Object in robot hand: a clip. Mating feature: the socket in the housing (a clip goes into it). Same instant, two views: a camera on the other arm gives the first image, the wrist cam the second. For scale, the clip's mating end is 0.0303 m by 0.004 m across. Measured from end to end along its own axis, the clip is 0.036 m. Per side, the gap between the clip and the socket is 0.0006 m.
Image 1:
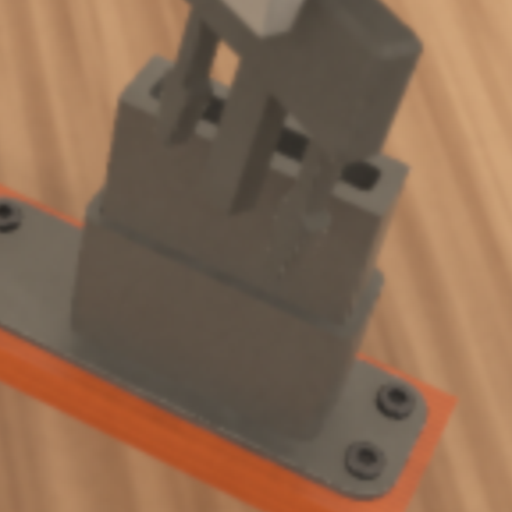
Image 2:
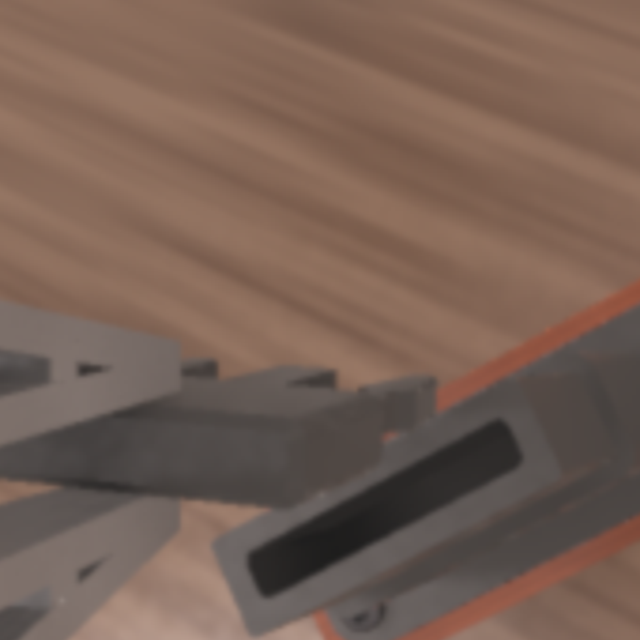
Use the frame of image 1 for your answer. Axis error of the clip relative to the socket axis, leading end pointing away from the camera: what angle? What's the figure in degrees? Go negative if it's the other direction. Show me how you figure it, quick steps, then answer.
If it were straight, the clip would be seen about 46° from end-on
It's seen about 50° from end-on
Its tail end leans 50 - 46 = 4° away from the camera, so its leading end points towards the camera
Answer: -4
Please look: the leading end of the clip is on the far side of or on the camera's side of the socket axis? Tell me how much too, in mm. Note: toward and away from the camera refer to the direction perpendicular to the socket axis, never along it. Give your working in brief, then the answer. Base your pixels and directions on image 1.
Image 1: leading end at (225, 199), socket at (264, 131)
Image 2: leading end at (311, 385), socket at (381, 510)
Let g be the gap along the axis, d the offset away from image 1's camera, and s the offset to the right in image 1
s ≈ -2.6 mm
In image 1 it looks -9.1 mm out along the axis: 0.75 g + 0.66 d + 0.01 s = -9.1
In image 2 it looks -13.9 mm across the axis (down is positive): 0.9 d + 0.43 s = -13.9
Solving: g = 0.4 mm, d = -14.2 mm
Answer: Camera's side, 14.2 mm
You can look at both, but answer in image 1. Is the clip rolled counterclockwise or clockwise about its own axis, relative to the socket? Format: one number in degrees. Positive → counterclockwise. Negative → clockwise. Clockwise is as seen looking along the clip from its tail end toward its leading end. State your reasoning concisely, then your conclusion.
Across its leading end, its midline runs from (166, 129) to (290, 276)
Matched to the socket, that would run from (126, 151) to (327, 249)
So it's rolled about 31° clockwise
Answer: -31
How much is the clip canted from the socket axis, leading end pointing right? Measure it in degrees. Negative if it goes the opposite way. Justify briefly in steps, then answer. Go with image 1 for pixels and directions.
Leading end at (225, 199)
20 mm back along its center line: (268, 71)
If it were straight, that would be at (256, 75)
The difference has a component of 11.2 px right
At about 8.99 px/mm, that's 11.2 / 8.99 = 1.2 mm
Its tail end leans asin(1.2 / 20) = 3° that way, so its leading end points left
Answer: -3
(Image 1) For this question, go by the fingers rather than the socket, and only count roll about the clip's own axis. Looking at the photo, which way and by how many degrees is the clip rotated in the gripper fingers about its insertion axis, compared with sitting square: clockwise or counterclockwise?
clockwise, 2°
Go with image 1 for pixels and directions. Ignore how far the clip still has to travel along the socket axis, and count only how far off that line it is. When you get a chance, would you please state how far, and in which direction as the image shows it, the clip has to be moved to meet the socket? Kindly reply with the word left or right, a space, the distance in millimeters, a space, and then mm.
right 2.6 mm
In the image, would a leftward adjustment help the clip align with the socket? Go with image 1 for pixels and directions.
No
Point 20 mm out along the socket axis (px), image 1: (295, 9)
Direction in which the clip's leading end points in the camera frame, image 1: [-0.21, 0.71, 0.67]
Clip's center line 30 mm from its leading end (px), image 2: (143, 434)
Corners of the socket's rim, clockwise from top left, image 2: (242, 555), (503, 414), (527, 463), (262, 603)
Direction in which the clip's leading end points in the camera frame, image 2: [0.25, 0.00, 0.97]
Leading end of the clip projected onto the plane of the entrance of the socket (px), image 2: (313, 385)
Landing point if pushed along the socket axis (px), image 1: (225, 201)
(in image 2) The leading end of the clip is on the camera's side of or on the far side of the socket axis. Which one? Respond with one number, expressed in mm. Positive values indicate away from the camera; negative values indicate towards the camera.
5.2
